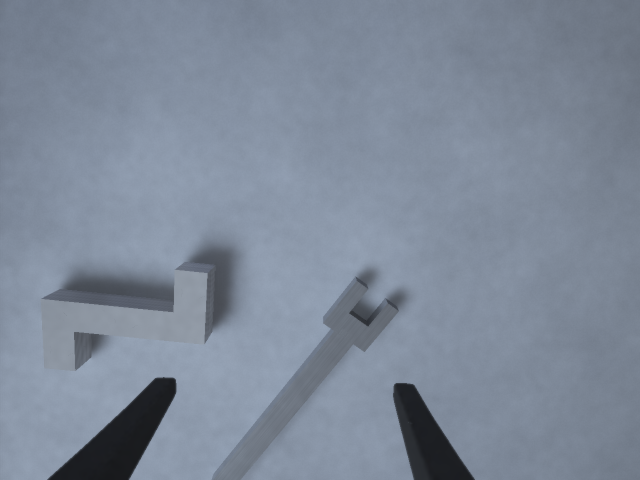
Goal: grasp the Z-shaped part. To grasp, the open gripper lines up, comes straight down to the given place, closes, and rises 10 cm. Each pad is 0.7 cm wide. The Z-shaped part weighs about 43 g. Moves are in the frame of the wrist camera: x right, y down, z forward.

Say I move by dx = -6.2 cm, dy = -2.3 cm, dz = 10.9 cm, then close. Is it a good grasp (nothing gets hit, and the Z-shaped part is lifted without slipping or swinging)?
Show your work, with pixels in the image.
Open fingertips: (140, 276) and (253, 279)
Their height above the table: 1.1 cm
Way in: clear.
The fingers overlap it by 0.6 cm from their tips.
Width at the pads: 1.9 cm
Once gripped, the pads press on it about 5° from head-on.
Weight: about 43 g
Center of mass: (130, 316), 5.0 cm horizontally from the middle of where it's gripped
The pads can hold that.
Answer: Yes.

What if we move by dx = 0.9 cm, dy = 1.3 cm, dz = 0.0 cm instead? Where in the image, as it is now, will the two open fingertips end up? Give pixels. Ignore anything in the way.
(204, 428) and (421, 433)
